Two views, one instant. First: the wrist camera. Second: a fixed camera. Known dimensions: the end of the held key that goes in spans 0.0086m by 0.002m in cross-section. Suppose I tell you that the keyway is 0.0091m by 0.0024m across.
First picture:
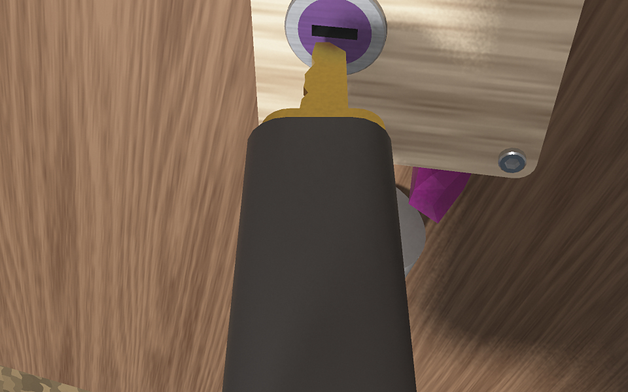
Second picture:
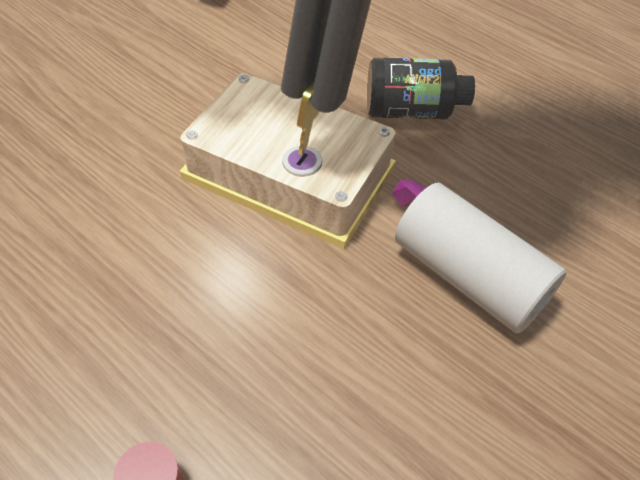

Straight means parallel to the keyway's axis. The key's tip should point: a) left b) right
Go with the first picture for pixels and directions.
b
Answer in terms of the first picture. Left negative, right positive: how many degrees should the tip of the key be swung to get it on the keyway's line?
11°
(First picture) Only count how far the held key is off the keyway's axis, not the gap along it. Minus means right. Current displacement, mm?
1.4 mm
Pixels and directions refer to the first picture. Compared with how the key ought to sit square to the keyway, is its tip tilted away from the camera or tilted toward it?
Toward it
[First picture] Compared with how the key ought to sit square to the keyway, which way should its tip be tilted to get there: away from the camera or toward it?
Away from the camera
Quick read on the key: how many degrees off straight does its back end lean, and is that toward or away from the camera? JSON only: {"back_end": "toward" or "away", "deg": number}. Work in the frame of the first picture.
{"back_end": "away", "deg": 2}
